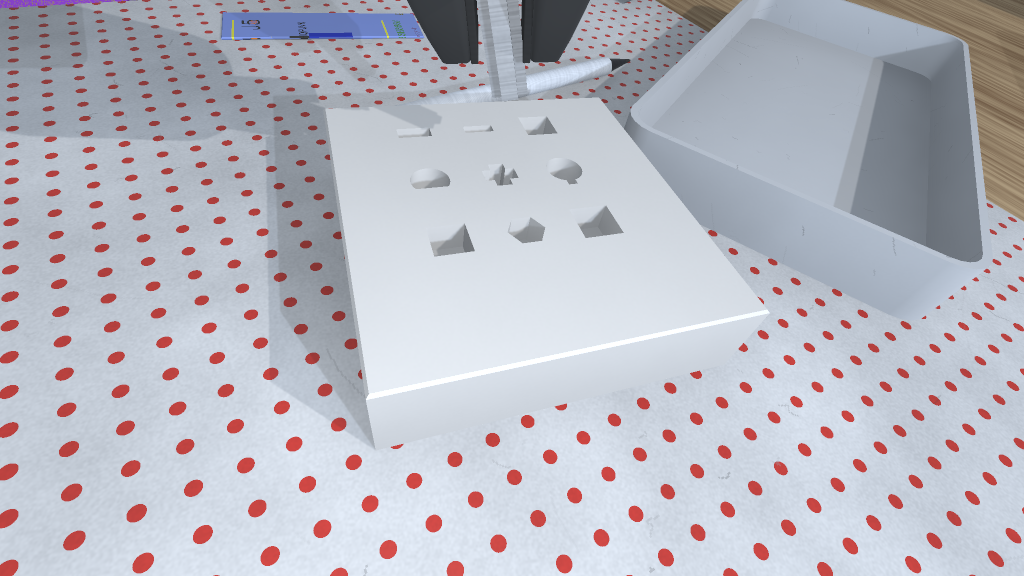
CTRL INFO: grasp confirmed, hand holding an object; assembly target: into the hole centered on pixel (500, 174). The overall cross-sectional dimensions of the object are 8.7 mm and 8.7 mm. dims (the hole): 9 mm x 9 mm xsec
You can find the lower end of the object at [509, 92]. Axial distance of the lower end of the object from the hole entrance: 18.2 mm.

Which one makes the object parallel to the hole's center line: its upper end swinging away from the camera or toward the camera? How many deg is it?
toward, 1.7 degrees
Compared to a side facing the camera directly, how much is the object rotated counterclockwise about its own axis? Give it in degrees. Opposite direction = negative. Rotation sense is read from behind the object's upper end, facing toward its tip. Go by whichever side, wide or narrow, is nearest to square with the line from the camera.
-2.3
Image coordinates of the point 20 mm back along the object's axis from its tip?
[498, 3]
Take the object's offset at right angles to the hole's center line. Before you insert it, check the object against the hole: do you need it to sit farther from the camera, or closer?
Closer
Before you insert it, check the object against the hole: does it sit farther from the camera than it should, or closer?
Farther
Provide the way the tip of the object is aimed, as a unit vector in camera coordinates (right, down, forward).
[0.13, 0.68, 0.72]
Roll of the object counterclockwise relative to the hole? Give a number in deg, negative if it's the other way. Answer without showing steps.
-16.9
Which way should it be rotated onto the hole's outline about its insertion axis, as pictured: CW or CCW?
CCW
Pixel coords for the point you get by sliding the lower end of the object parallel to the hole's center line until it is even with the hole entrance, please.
[501, 154]
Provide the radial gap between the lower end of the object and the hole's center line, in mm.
8.9 mm
